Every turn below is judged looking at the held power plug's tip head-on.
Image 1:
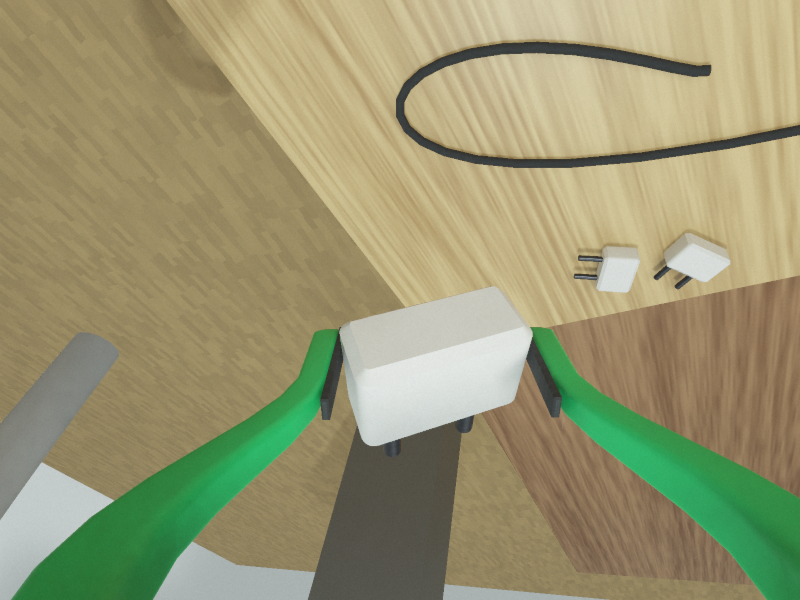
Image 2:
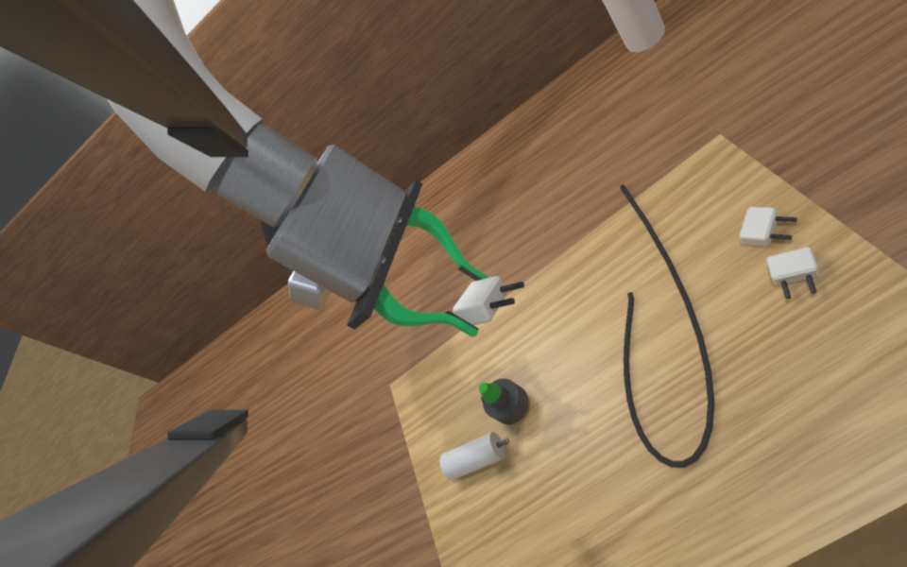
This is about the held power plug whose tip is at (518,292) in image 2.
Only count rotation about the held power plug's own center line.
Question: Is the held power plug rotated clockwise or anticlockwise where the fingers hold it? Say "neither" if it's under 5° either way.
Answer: Clockwise

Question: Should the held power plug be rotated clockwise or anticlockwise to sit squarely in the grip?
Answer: Anticlockwise
